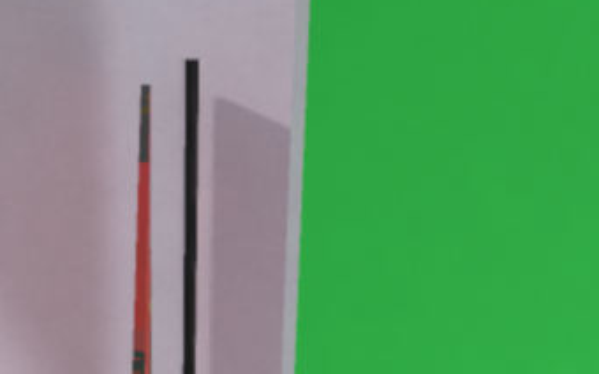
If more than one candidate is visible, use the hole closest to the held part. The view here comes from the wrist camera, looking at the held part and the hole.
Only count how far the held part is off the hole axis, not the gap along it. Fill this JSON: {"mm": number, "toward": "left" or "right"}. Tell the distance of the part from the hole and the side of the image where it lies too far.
{"mm": 4.4, "toward": "left"}

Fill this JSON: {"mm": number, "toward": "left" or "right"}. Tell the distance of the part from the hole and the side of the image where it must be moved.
{"mm": 4.4, "toward": "right"}
